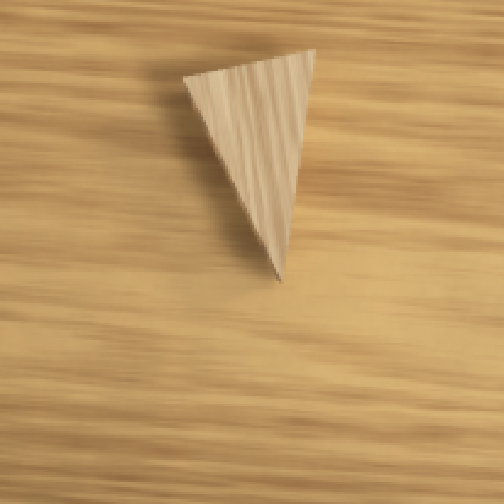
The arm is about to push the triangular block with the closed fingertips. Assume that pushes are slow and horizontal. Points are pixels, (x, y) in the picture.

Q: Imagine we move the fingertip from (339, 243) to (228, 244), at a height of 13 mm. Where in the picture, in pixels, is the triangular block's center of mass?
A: (258, 144)

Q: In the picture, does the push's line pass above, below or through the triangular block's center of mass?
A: Below it

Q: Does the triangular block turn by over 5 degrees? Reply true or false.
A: true
